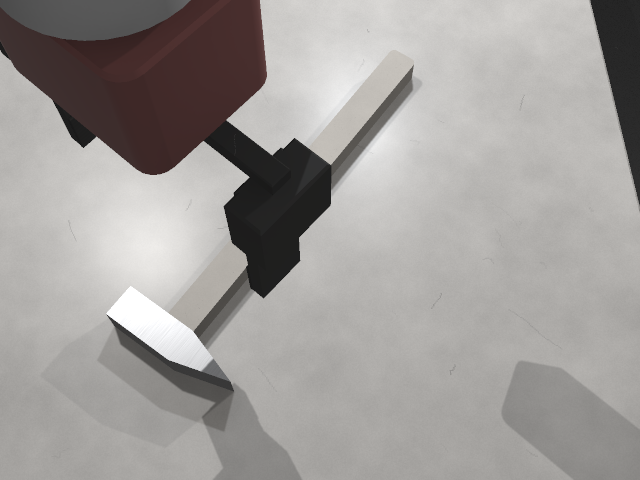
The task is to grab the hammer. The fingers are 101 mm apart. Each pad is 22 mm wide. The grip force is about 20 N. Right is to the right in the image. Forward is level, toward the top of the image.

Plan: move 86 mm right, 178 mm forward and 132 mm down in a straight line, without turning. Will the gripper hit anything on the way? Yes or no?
No
